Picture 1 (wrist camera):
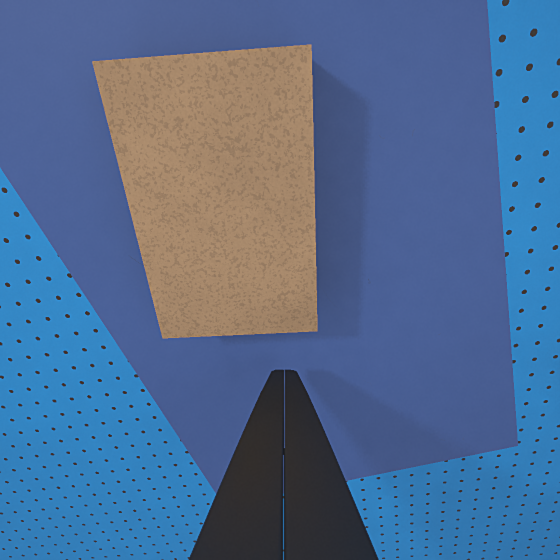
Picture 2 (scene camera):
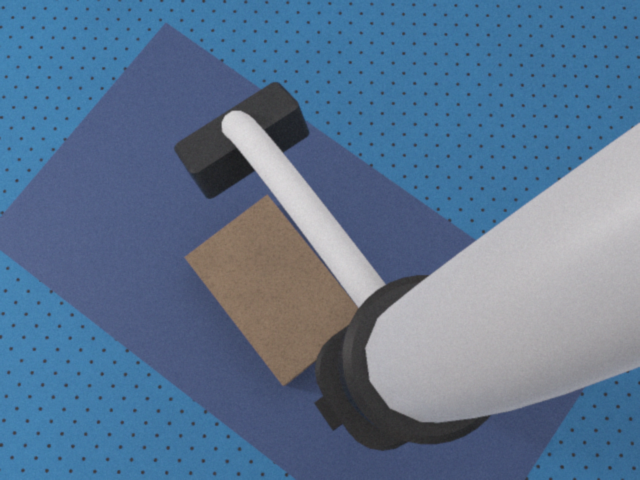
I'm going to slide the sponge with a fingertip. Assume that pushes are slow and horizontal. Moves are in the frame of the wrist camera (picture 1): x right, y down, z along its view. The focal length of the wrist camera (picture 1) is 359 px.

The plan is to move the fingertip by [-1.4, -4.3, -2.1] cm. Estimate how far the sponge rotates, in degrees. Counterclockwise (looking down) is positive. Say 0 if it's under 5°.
0

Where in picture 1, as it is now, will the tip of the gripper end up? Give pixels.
[253, 290]

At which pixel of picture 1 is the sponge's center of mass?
[228, 207]
